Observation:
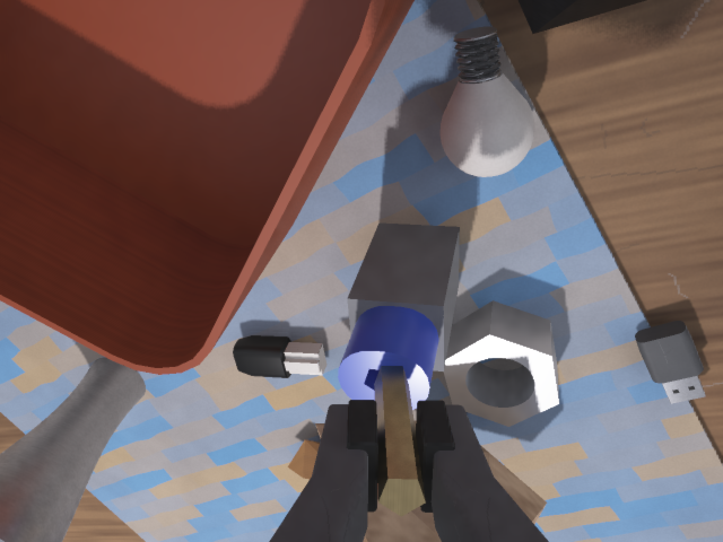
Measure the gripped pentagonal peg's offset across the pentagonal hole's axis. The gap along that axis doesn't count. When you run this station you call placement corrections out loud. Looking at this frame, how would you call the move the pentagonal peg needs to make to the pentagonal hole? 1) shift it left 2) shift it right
1

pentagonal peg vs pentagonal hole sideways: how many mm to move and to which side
2.6 mm, left

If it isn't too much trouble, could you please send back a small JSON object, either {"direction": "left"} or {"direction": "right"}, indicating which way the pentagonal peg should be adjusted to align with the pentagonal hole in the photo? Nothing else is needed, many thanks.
{"direction": "left"}

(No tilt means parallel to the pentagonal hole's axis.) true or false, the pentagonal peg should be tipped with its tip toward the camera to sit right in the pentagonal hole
true

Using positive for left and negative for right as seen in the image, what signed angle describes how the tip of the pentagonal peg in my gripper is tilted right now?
9°

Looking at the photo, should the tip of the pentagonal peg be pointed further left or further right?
It should be pointed further right.

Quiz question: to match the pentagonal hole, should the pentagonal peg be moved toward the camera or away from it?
Away from it

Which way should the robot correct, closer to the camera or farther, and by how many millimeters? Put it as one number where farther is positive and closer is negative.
+3.8 mm
